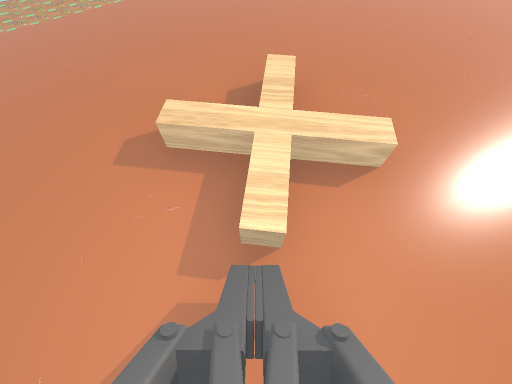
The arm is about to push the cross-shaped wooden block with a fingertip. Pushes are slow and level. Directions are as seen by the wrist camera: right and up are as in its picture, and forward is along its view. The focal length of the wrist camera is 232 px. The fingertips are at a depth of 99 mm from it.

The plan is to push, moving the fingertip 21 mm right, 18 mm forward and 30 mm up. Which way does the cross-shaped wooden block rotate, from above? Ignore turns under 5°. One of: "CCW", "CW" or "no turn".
CCW

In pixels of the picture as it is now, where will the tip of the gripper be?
(297, 207)

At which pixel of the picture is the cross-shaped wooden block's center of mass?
(273, 133)

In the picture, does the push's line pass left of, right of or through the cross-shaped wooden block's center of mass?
Right of it

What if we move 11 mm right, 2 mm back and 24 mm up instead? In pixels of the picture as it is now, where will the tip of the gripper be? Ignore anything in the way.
(281, 224)

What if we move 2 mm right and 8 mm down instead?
(258, 299)
